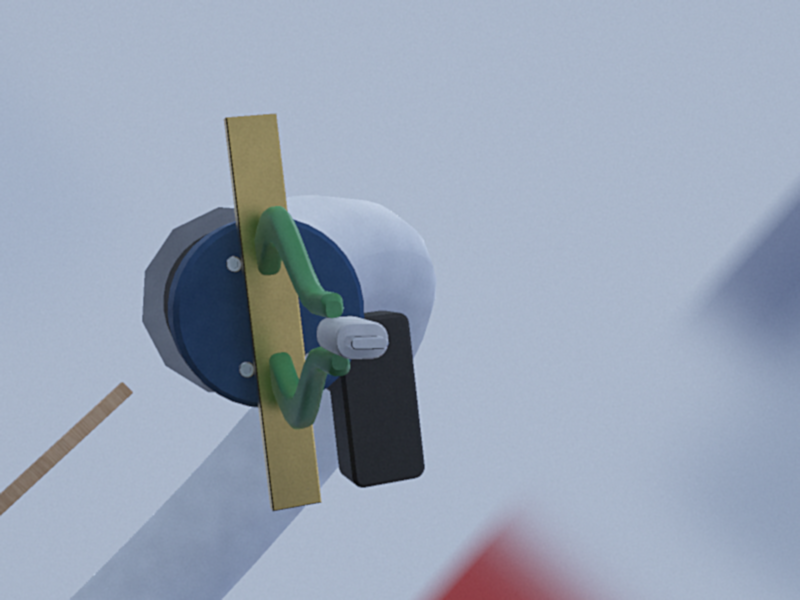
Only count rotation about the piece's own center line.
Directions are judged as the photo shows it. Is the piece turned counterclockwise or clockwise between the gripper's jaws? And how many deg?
6° clockwise
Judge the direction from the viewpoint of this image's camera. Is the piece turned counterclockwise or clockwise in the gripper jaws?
Clockwise
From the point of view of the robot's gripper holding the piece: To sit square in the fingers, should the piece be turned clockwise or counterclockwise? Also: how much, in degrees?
6° clockwise
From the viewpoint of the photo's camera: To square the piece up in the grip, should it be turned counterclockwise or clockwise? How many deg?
6° counterclockwise
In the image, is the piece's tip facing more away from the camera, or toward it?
Toward
